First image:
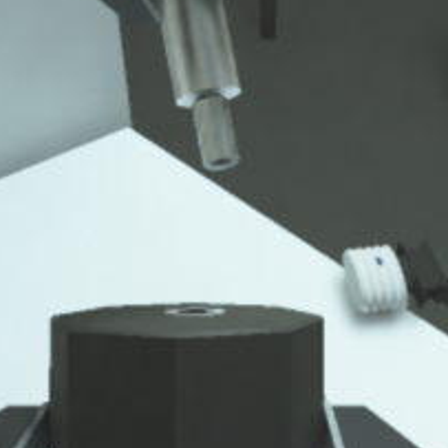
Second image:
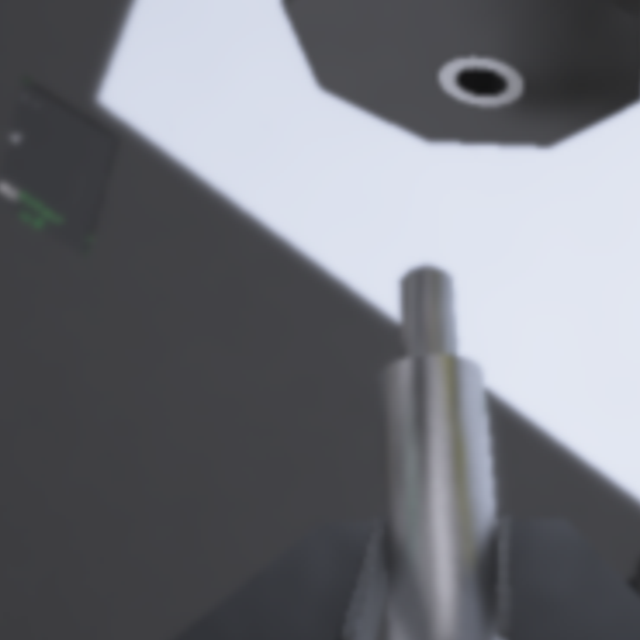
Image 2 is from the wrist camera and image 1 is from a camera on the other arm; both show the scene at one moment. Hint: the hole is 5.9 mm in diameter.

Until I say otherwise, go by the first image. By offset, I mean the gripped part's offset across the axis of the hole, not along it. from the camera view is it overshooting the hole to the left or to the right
to the right
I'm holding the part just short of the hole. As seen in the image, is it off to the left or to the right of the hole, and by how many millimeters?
To the right, 4.0 mm
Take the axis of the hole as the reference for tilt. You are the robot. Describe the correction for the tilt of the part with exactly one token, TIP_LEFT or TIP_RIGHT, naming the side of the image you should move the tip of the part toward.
TIP_LEFT
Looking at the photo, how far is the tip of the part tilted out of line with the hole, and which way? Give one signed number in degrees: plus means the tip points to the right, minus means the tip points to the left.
11°
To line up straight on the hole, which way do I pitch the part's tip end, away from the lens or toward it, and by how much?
Away from the lens, 4°
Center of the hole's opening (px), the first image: [195, 311]
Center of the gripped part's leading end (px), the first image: [222, 167]
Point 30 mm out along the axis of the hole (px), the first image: [195, 111]
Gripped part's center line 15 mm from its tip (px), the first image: [203, 71]
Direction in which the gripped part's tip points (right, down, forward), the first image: [0.20, 0.98, -0.08]
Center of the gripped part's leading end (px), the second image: [425, 273]
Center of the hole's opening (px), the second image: [481, 82]
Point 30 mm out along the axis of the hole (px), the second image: [442, 342]
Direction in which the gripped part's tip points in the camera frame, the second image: [-0.10, -0.87, 0.48]
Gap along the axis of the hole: 21.7 mm
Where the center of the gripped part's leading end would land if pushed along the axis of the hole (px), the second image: [454, 93]
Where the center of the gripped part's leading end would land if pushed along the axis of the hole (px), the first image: [222, 310]
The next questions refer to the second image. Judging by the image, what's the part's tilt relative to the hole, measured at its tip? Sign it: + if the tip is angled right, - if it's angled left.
-11°
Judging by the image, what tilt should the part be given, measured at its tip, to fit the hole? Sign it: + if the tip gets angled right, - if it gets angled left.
11°
